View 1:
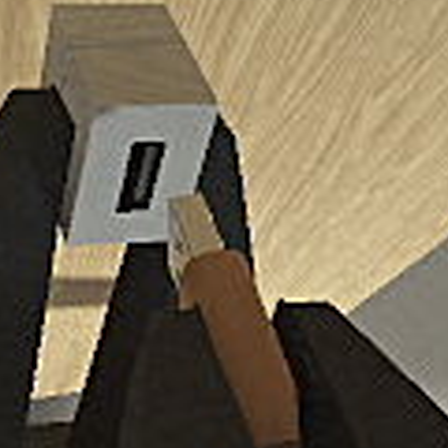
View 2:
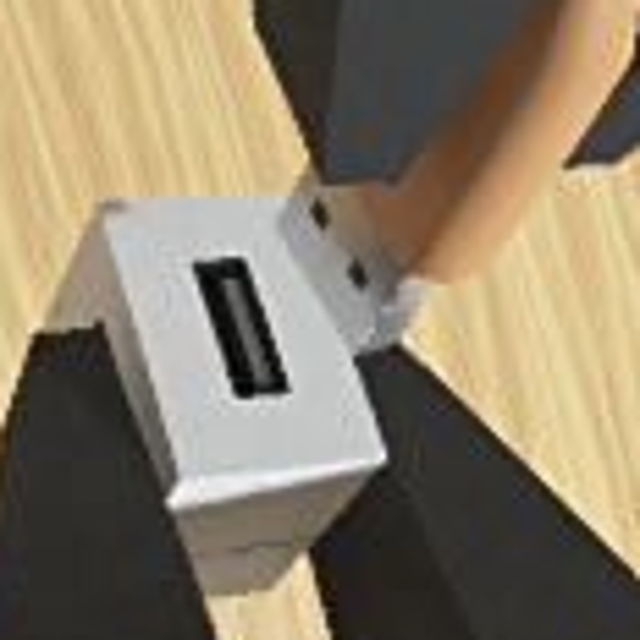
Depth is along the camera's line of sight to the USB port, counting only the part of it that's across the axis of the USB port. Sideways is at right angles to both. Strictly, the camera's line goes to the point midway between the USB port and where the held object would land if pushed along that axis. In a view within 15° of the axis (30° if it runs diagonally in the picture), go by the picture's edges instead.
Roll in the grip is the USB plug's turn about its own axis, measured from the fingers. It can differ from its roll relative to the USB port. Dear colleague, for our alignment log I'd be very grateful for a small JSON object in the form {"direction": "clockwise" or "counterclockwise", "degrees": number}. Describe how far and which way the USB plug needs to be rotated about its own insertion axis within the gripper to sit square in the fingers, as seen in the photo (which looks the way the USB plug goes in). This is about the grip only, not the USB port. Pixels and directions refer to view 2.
{"direction": "clockwise", "degrees": 12.5}
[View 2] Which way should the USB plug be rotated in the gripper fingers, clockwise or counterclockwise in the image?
Clockwise
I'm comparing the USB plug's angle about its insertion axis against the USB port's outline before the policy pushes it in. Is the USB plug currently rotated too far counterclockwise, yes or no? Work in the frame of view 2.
Yes.
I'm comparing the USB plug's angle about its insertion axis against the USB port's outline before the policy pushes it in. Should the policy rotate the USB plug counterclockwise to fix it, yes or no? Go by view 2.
No.
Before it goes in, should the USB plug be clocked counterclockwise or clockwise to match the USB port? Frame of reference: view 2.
clockwise
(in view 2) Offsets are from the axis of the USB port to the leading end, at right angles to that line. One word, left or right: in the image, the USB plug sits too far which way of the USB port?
right
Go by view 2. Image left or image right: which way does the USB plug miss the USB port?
Image right
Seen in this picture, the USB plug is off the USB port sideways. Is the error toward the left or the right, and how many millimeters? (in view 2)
Toward the right, 4 mm
